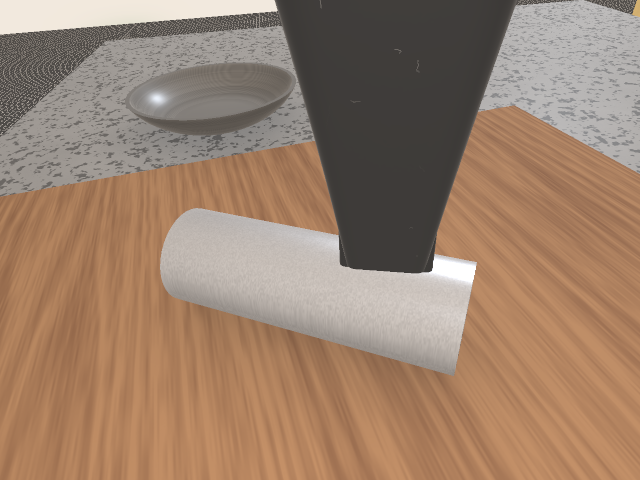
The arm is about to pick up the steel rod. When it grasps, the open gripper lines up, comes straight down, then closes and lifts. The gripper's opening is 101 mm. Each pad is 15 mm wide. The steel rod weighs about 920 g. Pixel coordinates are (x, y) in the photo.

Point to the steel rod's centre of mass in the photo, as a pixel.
[313, 282]

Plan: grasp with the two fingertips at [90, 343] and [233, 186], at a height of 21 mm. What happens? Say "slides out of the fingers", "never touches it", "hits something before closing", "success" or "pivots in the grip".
slides out of the fingers
